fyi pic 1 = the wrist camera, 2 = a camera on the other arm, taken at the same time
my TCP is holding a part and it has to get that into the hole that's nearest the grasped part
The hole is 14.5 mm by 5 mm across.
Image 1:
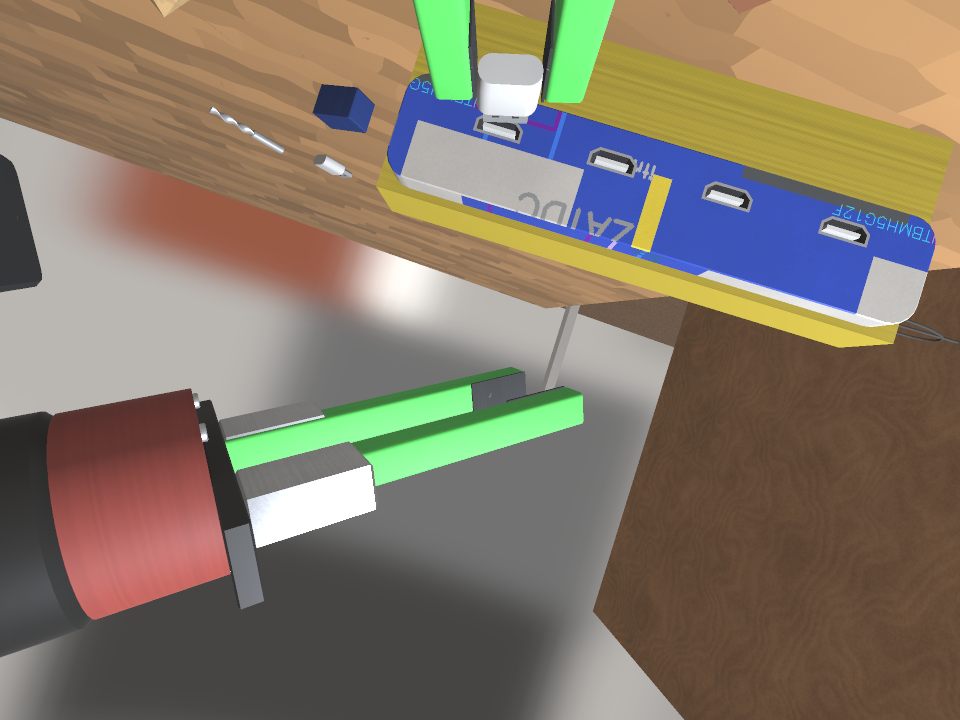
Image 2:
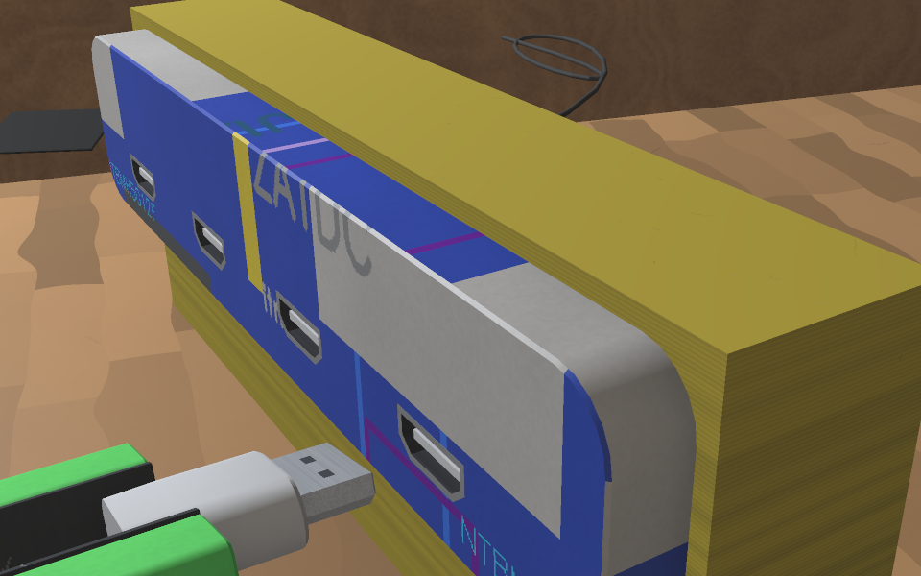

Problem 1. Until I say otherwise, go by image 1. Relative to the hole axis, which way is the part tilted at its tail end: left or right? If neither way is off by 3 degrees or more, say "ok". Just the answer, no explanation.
ok
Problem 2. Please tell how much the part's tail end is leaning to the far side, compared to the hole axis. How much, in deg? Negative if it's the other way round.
-1
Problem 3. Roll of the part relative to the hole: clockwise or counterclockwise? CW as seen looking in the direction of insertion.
counterclockwise
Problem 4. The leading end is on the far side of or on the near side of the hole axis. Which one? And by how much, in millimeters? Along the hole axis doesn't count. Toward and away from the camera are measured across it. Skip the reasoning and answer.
near side, 0.5 mm
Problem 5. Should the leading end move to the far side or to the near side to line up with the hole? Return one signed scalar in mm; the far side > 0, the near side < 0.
0.5
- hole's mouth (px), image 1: [499, 127]
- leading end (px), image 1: [505, 115]
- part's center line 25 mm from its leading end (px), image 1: [509, 74]
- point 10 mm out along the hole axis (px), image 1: [499, 113]
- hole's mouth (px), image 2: [430, 456]
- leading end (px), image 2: [353, 473]
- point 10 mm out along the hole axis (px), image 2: [356, 483]
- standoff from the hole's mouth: 9.5 mm
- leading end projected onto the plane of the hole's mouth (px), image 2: [422, 449]
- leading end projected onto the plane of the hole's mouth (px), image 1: [504, 129]
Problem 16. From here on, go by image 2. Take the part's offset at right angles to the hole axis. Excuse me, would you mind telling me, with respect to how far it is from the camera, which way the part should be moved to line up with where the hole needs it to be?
Nearer the camera
